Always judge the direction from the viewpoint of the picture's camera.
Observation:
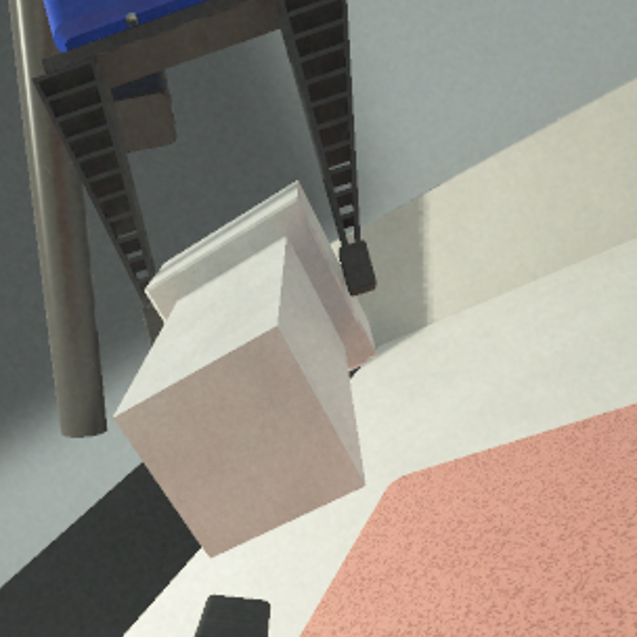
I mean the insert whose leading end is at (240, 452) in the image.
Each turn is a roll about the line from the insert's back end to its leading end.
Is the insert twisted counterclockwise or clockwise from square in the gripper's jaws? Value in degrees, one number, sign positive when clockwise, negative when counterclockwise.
-14
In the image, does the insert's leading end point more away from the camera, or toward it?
Toward
